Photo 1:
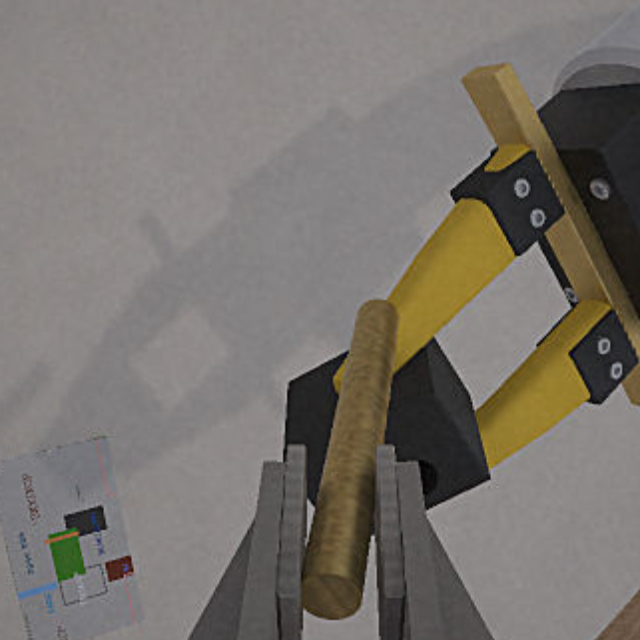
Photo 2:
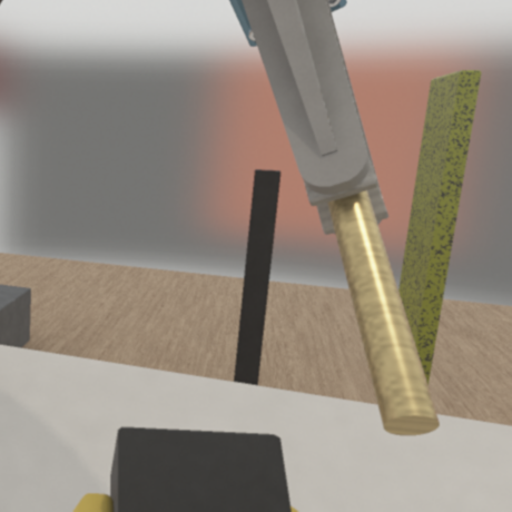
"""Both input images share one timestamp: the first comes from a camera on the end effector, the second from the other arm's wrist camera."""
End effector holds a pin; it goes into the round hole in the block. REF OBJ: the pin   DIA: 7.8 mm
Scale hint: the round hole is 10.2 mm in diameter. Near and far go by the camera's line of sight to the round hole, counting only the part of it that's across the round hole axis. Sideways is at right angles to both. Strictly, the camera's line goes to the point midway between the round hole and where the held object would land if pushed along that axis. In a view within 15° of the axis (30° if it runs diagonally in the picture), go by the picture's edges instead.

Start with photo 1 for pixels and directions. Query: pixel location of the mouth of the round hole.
[413, 480]
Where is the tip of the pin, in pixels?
[378, 318]
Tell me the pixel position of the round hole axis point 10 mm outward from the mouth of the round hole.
[417, 510]
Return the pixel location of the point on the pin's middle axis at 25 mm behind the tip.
[365, 391]
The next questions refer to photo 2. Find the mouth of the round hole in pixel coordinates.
[164, 449]
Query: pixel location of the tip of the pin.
[411, 425]
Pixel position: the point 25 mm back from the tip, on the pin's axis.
[374, 296]
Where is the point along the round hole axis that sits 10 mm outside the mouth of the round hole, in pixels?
[161, 395]
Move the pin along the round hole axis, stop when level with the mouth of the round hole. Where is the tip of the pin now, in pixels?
[415, 441]
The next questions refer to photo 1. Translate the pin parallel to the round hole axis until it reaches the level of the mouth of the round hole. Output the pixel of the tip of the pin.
[377, 312]
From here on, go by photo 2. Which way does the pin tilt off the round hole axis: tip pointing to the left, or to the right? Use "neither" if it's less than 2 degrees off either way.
neither
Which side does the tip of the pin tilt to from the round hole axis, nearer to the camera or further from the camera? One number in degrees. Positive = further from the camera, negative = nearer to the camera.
-7
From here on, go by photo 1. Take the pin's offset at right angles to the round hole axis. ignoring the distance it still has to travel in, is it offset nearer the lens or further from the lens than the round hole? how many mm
nearer the lens, 39 mm
